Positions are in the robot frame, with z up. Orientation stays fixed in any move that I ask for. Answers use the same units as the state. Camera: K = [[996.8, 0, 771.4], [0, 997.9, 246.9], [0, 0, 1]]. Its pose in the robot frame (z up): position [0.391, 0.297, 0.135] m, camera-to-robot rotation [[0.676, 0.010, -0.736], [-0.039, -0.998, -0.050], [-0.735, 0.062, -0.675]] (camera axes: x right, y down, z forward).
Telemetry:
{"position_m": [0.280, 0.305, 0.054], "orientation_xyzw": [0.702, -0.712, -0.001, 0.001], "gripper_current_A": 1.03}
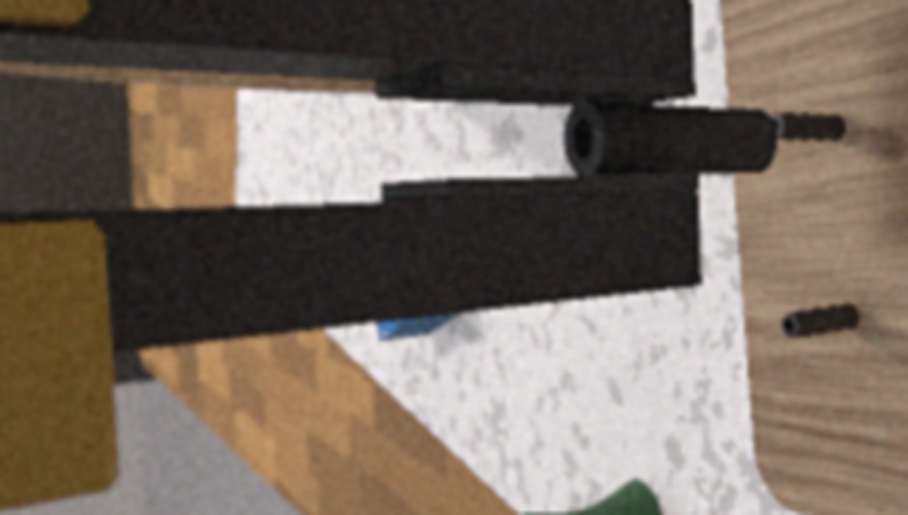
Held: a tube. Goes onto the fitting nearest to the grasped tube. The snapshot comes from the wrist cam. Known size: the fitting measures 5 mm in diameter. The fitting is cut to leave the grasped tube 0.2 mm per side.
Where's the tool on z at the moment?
0.054 m
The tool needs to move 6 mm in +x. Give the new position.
[0.286, 0.305, 0.054]
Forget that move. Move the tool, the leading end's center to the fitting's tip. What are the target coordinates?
[0.274, 0.308, 0.045]
